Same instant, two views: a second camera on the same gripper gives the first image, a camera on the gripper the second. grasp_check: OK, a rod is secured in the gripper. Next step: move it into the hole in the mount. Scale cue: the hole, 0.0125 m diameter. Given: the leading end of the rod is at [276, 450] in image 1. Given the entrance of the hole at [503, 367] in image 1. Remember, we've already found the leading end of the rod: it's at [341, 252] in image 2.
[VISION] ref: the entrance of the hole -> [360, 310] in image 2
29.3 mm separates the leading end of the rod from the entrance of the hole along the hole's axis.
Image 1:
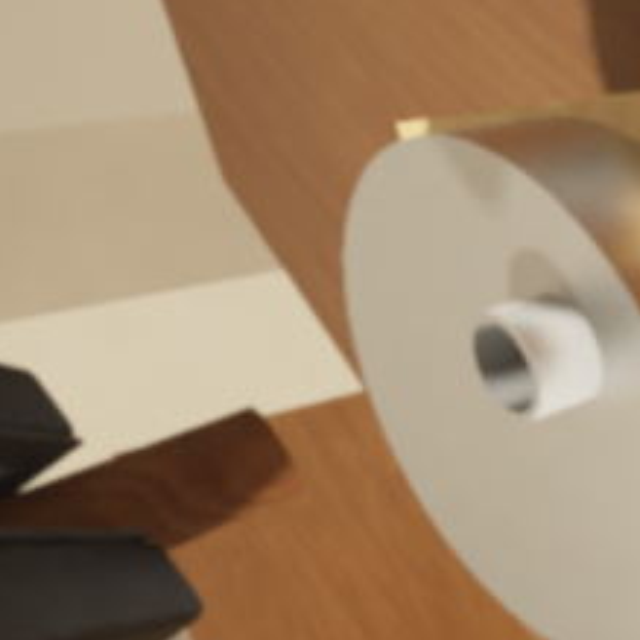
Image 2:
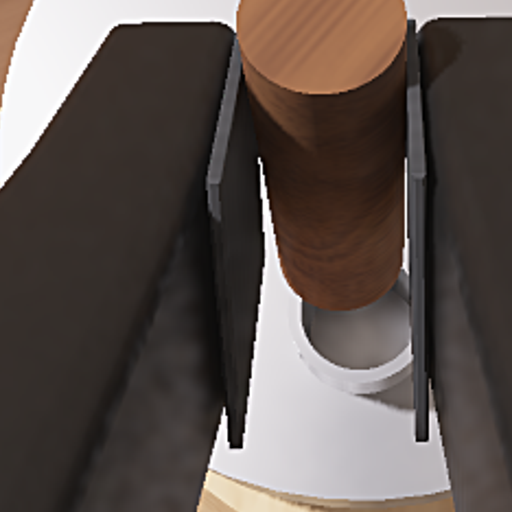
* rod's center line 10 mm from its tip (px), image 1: [177, 489]
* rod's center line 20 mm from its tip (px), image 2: [333, 151]
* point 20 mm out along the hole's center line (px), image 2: [355, 273]
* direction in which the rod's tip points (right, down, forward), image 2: [-0.08, 0.45, 0.89]
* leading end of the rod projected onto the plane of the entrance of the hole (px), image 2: [351, 309]
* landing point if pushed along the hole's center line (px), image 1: [507, 373]
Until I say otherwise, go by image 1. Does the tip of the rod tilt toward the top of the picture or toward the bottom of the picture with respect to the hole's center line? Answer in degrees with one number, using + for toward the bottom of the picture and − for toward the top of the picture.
-4
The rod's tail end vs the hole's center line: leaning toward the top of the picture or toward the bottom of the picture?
down
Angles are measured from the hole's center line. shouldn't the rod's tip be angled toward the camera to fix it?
no
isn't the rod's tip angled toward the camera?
yes
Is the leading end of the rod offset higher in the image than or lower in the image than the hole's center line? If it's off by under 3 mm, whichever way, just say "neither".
neither
